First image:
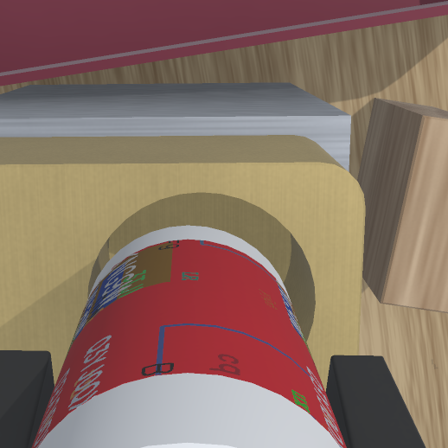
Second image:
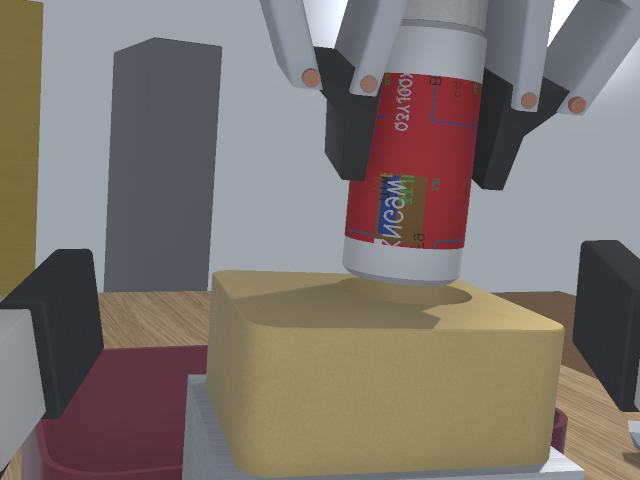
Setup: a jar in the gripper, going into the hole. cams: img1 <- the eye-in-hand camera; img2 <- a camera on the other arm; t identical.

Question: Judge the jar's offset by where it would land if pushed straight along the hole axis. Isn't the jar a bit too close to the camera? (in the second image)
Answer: Yes

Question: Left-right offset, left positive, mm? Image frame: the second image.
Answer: 1 mm

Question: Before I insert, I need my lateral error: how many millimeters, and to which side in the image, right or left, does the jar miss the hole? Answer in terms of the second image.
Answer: 1 mm, left
